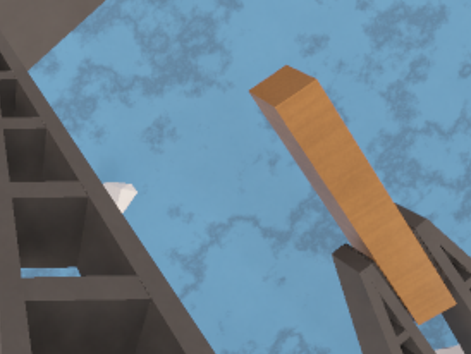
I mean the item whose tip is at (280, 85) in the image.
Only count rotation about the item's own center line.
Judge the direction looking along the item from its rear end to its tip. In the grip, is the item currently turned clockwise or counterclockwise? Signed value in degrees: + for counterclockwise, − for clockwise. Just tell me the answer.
8
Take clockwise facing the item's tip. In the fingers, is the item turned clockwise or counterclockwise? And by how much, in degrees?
clockwise, 8 degrees
